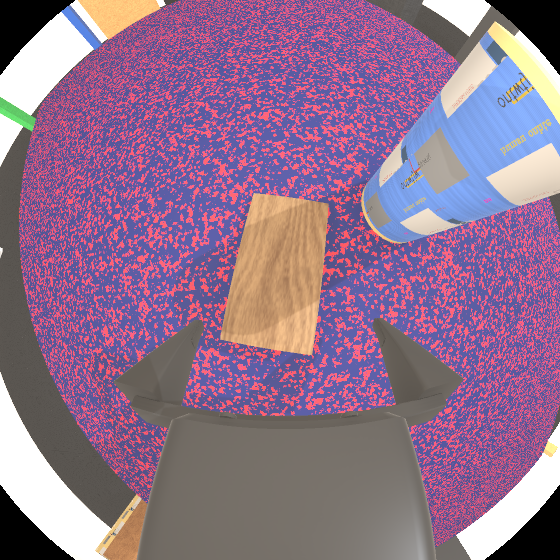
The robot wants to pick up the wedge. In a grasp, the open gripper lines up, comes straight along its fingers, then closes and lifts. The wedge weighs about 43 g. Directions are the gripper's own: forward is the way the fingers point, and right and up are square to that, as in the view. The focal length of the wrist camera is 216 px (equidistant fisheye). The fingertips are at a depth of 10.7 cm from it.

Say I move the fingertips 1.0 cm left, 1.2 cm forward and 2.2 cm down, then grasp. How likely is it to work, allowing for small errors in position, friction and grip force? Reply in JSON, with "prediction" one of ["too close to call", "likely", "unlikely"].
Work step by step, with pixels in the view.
Open fingertips: (203, 336) and (344, 337)
Their height above the table: 0.9 cm
Way in: clear.
The fingers overlap it by 1.3 cm from their tips.
They meet a corner or a slope.
That's too steep for friction to hold.
Answer: {"prediction": "unlikely"}

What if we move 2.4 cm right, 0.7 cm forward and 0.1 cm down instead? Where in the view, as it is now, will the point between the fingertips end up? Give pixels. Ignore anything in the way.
(331, 318)

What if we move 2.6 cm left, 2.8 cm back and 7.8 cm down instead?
(251, 432)

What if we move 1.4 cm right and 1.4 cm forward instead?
(314, 308)

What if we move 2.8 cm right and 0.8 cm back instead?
(346, 334)
